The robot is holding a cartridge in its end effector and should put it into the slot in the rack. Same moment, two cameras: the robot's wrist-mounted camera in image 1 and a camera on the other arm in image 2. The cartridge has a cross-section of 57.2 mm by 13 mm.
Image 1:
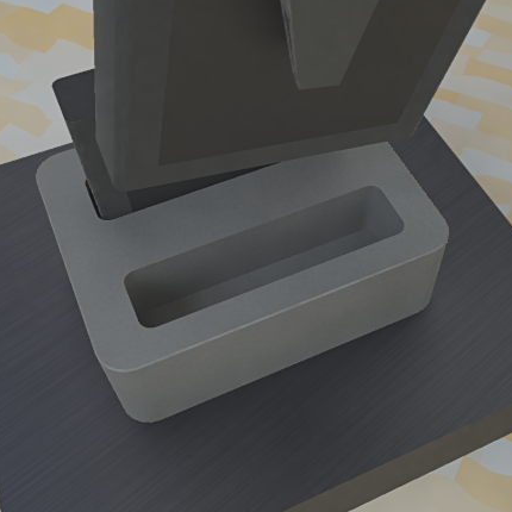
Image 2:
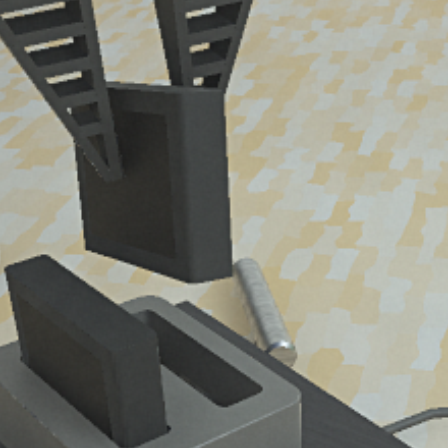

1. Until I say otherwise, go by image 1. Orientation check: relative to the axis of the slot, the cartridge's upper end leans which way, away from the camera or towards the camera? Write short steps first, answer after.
Bottom at (266, 133)
10 mm back along its center line: (278, 92)
If it were straight, that would be at (263, 89)
The difference has a component of 2.7 px towards the camera
At about 4.17 px/mm, that's 2.7 / 4.17 = 0.6 mm
Its upper end leans asin(0.6 / 10) = 3° that way, so its bottom points away from the camera
So: Towards
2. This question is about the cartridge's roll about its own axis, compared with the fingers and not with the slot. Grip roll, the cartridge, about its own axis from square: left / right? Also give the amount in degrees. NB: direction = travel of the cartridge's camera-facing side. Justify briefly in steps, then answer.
Across its bottom, its midline runs from (104, 161) to (401, 110)
Square in the fingers, that would run from (97, 127) to (414, 139)
So it's rolled about 15° right
So: Right, 15 degrees
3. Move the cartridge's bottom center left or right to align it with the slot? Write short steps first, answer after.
Bottom at (266, 133), slot at (268, 252)
Gap along the axis ≈ 28.8 mm
Pushed straight in, it lands at (271, 233)
Its miss has a component of 5.0 px right
Scale that way ≈ 4.79 px/mm
Offset = 5.0 / 4.79 = 1.0 mm
So: Left
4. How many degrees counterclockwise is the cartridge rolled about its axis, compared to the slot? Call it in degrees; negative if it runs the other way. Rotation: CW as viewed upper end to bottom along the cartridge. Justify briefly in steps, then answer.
Across its bottom, its midline runs from (104, 161) to (401, 110)
Matched to the slot, that would run from (105, 163) to (400, 108)
So it's rolled about 1° clockwise
So: -1
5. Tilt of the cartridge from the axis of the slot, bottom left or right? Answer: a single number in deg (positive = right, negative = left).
-13
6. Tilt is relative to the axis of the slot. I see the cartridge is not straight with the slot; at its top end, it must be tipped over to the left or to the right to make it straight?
It must be tipped to the left.
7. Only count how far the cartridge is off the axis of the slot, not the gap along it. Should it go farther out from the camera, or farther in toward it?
Farther in toward the camera, 4.9 mm.
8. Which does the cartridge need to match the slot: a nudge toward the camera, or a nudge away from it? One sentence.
It needs a nudge toward the camera.
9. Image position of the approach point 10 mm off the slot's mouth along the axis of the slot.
(266, 222)
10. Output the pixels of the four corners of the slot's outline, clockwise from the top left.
(120, 275), (376, 182), (409, 229), (142, 332)
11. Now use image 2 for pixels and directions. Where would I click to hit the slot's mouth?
(183, 355)
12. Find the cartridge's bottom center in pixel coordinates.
(154, 261)
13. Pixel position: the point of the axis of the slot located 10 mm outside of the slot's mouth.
(179, 323)
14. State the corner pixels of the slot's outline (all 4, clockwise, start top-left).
(106, 323), (149, 308), (267, 389), (222, 409)
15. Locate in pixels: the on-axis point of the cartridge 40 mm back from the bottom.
(142, 100)
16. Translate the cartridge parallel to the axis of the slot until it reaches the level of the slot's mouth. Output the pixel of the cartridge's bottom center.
(165, 356)
